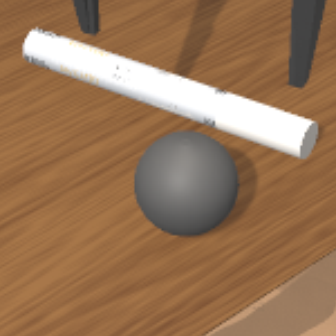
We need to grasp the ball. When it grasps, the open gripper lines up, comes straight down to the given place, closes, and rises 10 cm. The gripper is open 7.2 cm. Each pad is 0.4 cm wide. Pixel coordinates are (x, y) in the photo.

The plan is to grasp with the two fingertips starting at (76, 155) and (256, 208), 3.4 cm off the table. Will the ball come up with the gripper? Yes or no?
No
